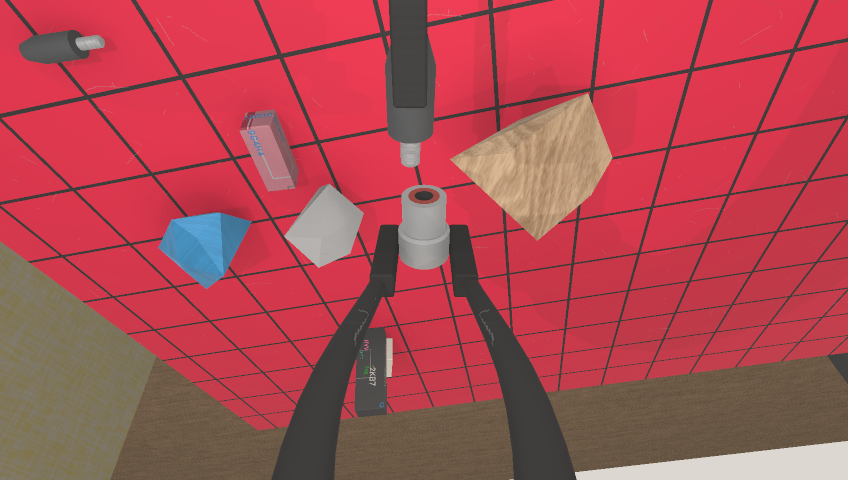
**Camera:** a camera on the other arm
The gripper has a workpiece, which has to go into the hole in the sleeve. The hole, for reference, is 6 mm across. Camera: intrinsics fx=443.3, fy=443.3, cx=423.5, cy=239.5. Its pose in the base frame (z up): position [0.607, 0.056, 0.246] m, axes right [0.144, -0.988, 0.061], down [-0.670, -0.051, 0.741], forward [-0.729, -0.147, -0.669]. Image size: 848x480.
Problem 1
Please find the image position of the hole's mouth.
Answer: (424, 195)
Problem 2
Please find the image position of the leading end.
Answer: (410, 163)
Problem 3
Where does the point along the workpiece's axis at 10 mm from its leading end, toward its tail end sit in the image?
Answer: (410, 133)
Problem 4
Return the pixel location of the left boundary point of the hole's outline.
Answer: (414, 195)
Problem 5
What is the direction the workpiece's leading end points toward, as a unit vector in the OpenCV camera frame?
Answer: [-0.02, 0.69, 0.73]
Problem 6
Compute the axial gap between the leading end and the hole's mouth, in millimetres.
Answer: 14
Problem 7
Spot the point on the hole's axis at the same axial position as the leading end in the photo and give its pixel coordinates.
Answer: (424, 155)
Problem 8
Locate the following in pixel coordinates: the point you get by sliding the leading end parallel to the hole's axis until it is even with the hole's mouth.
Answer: (411, 205)
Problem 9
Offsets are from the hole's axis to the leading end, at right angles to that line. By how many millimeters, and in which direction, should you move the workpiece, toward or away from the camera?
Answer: 5 mm away from the camera
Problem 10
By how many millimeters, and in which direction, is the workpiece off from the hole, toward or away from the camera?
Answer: 5 mm toward the camera
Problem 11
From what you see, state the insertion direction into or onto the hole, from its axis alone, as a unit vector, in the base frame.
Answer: [-0.97, -0.13, 0.20]
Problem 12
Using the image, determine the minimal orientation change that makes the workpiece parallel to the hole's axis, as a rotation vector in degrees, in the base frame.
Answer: [-1, 10, 1]
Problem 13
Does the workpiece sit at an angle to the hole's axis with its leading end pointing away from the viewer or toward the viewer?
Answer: away
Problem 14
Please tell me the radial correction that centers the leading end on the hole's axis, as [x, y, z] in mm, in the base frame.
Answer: [-0.5, -4.3, -5.2]
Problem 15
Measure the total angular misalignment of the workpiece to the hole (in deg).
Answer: 10.5
